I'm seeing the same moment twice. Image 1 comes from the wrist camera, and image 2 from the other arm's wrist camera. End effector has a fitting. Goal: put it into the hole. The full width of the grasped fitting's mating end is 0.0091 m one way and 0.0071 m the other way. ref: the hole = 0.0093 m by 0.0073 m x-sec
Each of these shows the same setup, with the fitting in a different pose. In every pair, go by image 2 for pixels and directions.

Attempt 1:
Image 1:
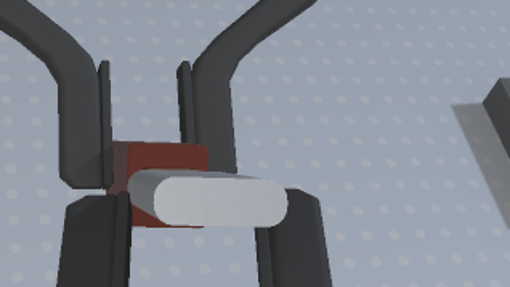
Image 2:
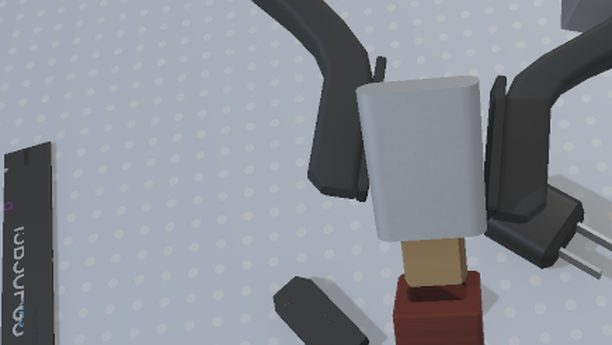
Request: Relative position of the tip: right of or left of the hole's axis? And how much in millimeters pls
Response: 0.0 mm
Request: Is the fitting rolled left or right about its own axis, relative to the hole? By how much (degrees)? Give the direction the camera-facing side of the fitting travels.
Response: 0.0°
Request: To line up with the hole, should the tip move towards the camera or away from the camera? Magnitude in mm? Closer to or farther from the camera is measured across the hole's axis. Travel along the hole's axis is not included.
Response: 0.0 mm
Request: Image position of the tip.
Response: (436, 277)
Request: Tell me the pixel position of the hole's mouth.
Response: (437, 291)

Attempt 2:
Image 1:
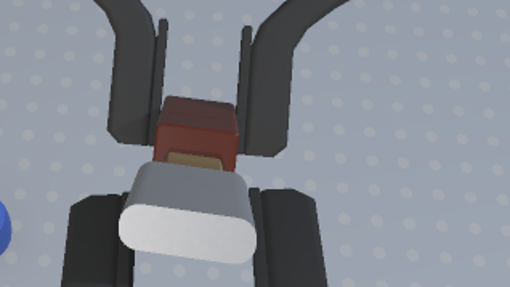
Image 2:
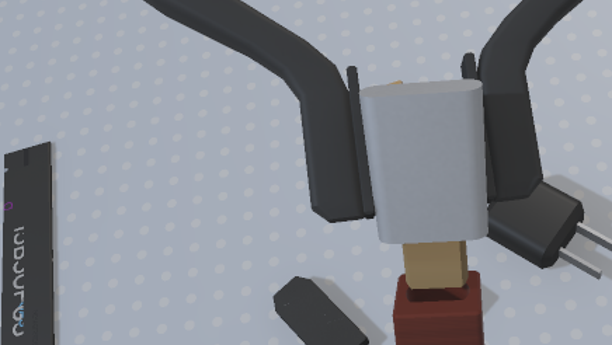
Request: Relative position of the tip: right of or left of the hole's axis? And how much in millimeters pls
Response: Right, 0.1 mm
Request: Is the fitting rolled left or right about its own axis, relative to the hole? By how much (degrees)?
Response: Left, 0.4°
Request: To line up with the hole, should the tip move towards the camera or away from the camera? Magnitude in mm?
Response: 0.0 mm
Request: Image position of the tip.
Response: (437, 279)
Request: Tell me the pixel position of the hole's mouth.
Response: (437, 291)

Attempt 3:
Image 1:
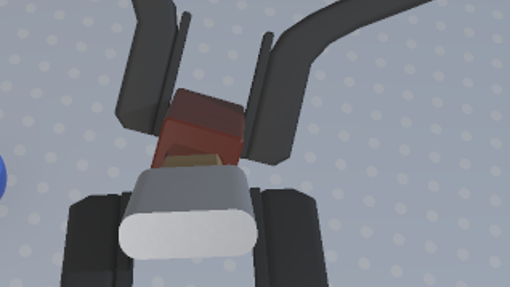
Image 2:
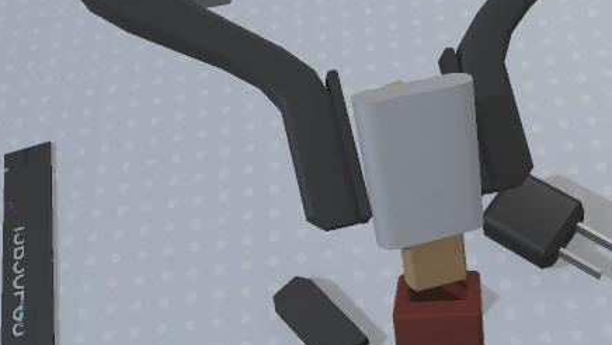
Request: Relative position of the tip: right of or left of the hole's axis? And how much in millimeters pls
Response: 0.0 mm
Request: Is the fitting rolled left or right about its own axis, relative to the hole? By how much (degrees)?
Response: Right, 19.2°
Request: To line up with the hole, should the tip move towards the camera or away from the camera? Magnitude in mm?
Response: Towards, 0.1 mm
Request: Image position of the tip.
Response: (436, 277)
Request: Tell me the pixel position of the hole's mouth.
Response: (437, 291)

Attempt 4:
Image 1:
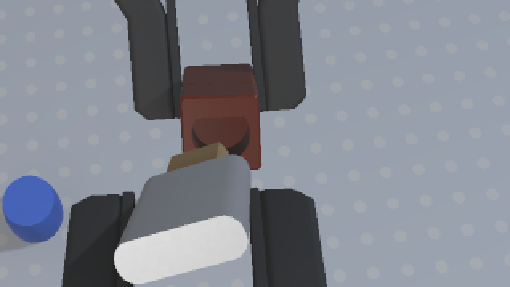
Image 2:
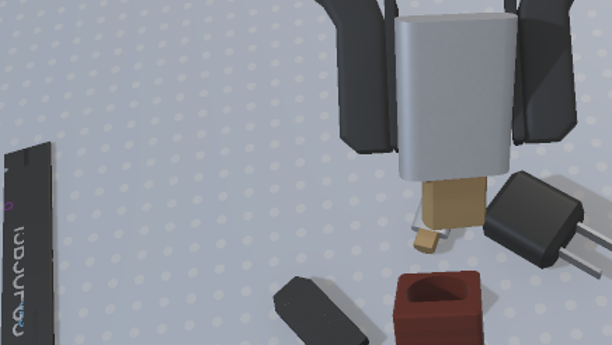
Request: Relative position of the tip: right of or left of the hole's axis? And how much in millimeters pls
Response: Right, 3.1 mm
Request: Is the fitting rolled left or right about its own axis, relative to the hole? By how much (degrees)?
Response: Right, 16.1°
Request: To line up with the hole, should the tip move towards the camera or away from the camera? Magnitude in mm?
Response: Towards, 1.2 mm
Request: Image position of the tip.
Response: (453, 221)
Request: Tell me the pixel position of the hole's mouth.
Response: (437, 291)

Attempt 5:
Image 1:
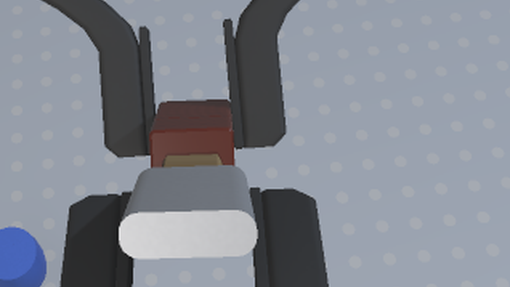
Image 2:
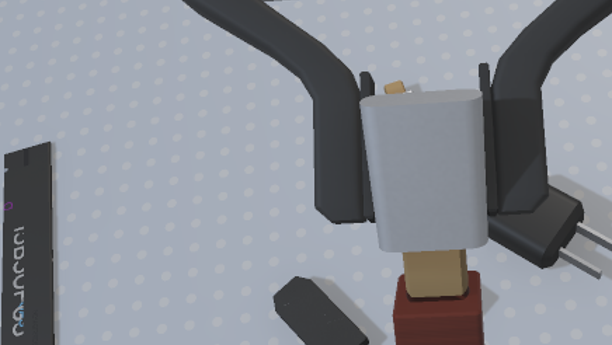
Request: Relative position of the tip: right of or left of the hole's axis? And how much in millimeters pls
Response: 0.0 mm
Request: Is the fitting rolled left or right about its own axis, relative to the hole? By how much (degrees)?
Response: 0.0°
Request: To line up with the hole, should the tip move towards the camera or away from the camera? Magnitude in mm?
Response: 0.0 mm
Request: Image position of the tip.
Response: (437, 287)
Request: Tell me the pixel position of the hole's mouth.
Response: (437, 291)

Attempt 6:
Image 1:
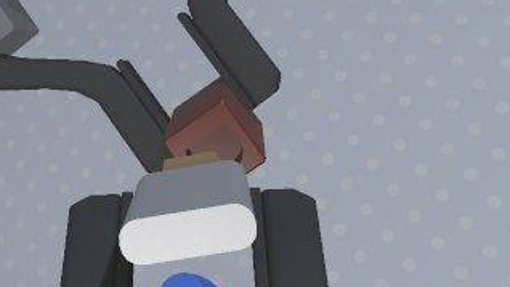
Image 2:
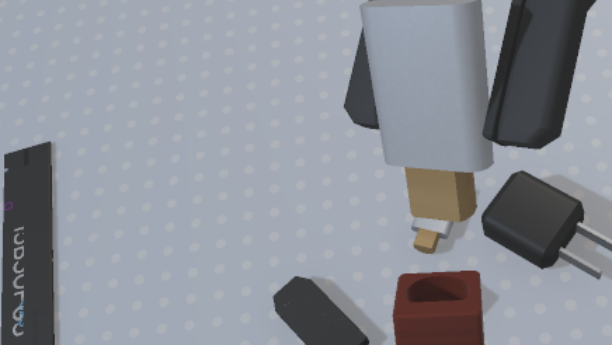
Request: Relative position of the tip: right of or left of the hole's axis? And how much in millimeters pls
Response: Right, 1.9 mm
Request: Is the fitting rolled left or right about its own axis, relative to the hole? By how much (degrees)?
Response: Left, 25.5°
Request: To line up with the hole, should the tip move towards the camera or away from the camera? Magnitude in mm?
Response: Away, 2.1 mm
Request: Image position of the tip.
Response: (444, 211)
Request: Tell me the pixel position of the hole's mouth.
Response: (437, 291)
